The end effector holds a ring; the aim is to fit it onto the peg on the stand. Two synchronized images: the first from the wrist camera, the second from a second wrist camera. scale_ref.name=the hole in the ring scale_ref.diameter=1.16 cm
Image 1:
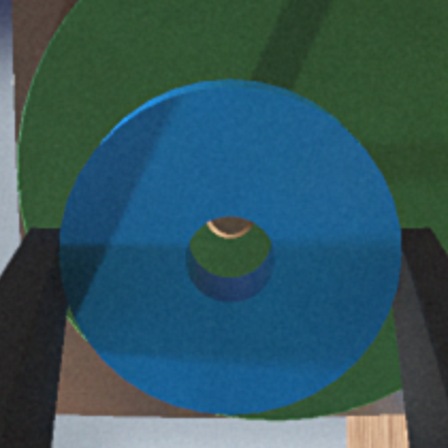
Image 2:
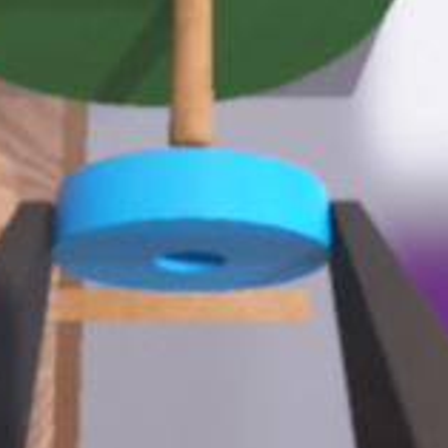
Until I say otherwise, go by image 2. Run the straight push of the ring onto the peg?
Yes. It's lined up and straight, so slide it straight on.
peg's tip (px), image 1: (230, 215)
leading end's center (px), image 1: (230, 238)
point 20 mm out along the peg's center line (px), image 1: (230, 252)
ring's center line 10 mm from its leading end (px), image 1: (230, 259)
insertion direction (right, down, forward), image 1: [0.00, -0.15, 0.99]
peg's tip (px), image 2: (190, 148)
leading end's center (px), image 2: (190, 200)
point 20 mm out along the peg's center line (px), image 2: (190, 259)
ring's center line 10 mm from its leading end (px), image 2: (190, 258)
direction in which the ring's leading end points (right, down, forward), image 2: [0.00, -0.90, 0.44]
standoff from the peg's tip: 10 mm
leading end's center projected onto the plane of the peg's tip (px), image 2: (190, 146)
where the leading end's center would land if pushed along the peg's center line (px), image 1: (230, 220)
